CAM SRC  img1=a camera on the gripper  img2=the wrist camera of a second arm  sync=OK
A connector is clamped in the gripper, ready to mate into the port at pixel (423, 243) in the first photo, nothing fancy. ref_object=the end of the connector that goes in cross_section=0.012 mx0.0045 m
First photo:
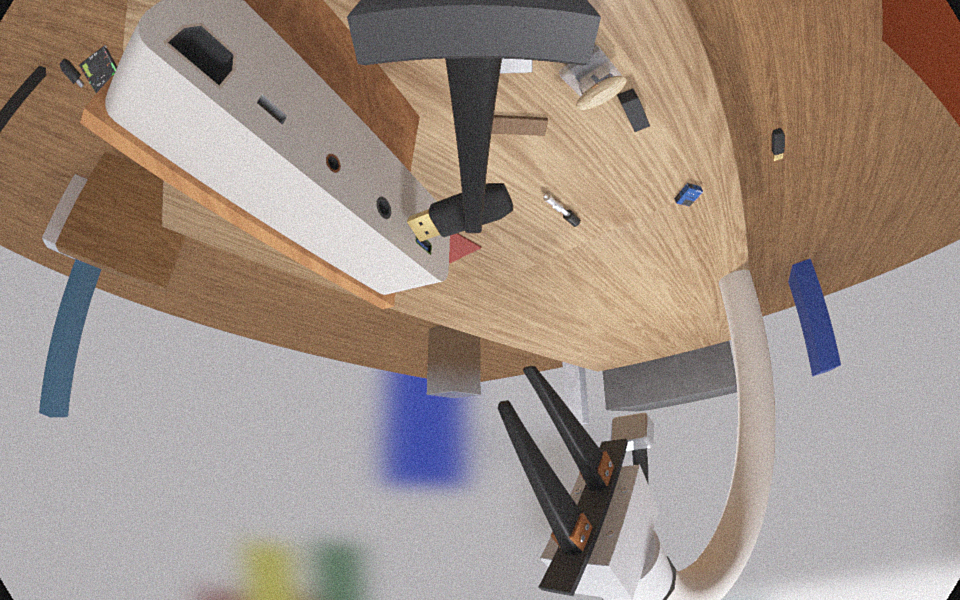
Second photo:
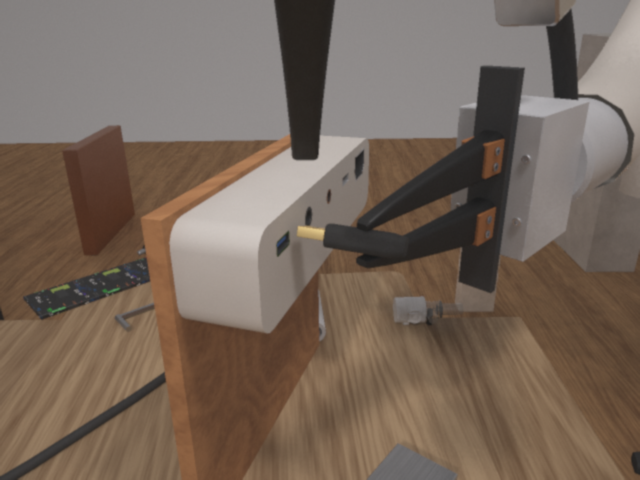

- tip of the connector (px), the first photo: x=414, y=229
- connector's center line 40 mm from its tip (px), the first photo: x=496, y=200
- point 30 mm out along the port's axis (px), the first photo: x=480, y=227
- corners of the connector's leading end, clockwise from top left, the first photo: x=408, y=216, x=422, y=236, x=419, y=242, x=406, y=221
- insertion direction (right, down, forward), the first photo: [-0.91, 0.17, 0.38]
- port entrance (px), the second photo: x=283, y=243
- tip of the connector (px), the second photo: x=301, y=230
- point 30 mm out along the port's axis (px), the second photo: x=354, y=252
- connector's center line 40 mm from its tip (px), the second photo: x=394, y=245
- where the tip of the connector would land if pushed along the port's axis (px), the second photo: x=294, y=230
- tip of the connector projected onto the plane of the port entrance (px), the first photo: x=408, y=231
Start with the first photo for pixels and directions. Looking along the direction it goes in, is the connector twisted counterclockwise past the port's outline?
No.
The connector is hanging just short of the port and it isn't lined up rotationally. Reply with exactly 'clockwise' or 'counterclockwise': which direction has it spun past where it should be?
clockwise
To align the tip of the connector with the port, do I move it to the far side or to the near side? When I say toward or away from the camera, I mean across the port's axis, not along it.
far side
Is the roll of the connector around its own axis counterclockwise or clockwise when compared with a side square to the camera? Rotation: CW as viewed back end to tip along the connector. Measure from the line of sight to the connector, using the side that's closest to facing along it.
counterclockwise
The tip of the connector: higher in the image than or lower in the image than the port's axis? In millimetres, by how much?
higher, 8 mm
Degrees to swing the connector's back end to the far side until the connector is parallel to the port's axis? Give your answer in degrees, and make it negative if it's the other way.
-1
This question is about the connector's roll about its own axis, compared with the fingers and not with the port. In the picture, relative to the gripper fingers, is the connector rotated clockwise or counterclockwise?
It's rotated clockwise.
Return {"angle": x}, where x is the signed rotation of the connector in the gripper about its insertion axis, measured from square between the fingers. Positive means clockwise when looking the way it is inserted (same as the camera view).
{"angle": 21}
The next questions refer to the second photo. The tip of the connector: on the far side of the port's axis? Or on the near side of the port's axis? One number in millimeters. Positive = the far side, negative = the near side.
+11
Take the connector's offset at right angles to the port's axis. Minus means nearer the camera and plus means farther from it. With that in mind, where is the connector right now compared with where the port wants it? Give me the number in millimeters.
+11 mm
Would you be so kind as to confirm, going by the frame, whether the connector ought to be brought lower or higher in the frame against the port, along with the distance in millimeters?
Lower, 6 mm
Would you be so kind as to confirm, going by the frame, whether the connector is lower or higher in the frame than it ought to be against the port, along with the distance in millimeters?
Higher, 6 mm
